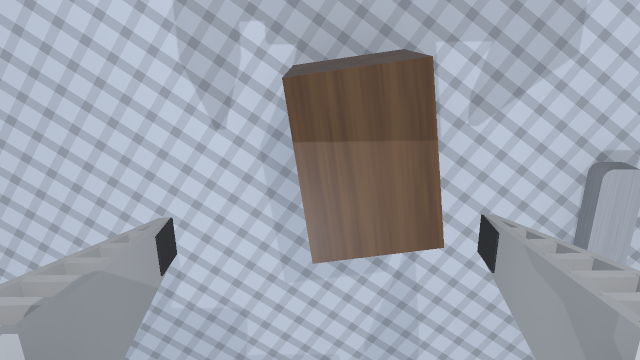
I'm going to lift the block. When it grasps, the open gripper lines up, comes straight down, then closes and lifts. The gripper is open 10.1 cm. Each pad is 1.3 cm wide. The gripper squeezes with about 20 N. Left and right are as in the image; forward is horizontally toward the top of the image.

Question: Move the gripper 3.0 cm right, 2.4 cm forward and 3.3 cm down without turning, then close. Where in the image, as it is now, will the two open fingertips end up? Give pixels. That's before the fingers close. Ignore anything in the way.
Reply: [273, 141] and [536, 138]

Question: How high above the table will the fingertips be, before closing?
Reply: 2.5 cm

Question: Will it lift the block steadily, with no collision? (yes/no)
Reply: yes
